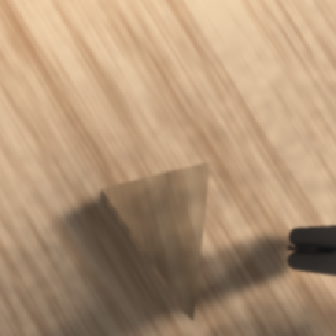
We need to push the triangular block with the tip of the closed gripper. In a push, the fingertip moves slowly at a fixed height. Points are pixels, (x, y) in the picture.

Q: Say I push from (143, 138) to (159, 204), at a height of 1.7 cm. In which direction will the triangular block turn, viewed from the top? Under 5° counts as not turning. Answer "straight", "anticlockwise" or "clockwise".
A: straight
